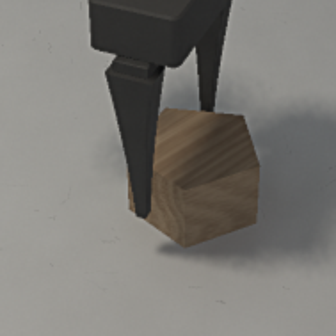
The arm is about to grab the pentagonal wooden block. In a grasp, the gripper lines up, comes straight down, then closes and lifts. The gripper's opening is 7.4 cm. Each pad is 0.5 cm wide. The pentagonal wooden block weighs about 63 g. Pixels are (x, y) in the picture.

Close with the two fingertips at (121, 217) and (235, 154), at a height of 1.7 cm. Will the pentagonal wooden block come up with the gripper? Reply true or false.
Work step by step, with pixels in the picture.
Way in: a finger hits the pentagonal wooden block at (239, 125).
Answer: false
